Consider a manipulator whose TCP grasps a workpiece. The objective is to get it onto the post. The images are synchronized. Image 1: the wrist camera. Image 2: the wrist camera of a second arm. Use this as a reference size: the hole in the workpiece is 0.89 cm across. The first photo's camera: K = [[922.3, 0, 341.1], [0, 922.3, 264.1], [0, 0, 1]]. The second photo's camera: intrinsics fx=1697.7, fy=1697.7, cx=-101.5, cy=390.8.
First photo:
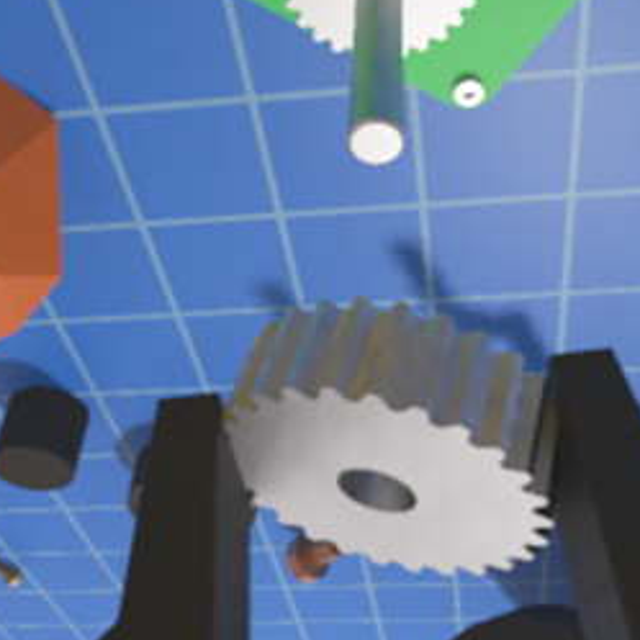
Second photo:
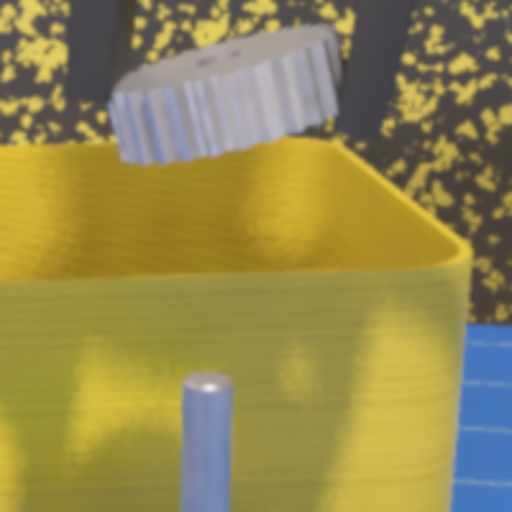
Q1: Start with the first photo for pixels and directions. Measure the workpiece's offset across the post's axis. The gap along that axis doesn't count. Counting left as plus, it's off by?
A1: -3 mm
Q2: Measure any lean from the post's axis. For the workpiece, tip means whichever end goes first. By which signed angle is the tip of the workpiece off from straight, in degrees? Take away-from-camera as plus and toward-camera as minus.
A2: -2.0°
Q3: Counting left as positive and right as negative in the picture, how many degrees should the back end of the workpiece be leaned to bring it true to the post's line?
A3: -14.4°
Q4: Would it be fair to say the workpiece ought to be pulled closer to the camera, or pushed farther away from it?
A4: pulled
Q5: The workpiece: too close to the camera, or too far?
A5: Too far
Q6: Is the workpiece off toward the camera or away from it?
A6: away
